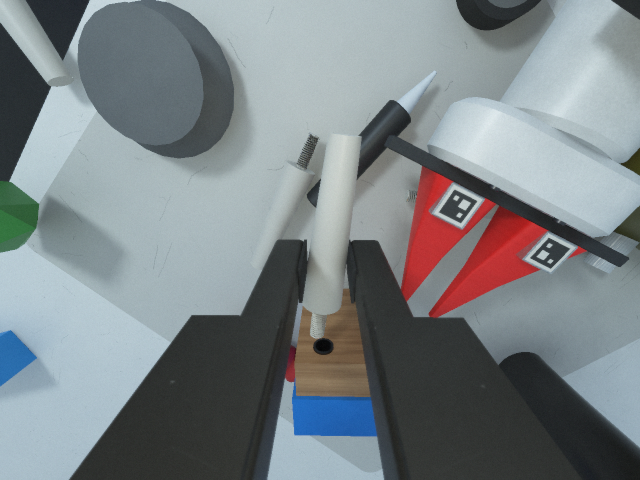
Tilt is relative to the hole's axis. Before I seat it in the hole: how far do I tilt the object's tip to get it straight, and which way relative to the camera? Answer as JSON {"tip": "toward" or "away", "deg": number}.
{"tip": "toward", "deg": 2}
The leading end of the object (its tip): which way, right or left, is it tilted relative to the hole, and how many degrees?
Left, 7°
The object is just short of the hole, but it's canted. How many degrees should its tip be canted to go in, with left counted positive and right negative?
-7°
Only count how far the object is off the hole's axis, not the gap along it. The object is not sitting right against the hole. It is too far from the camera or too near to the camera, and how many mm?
Too near to the camera, by 2 mm.
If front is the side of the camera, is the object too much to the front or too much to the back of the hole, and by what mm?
Too much to the front, 2 mm.
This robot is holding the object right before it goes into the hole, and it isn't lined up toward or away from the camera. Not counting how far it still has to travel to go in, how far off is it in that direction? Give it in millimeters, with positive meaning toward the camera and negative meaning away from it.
+2 mm
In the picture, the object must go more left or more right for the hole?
More right
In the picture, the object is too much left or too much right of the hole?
Too much left
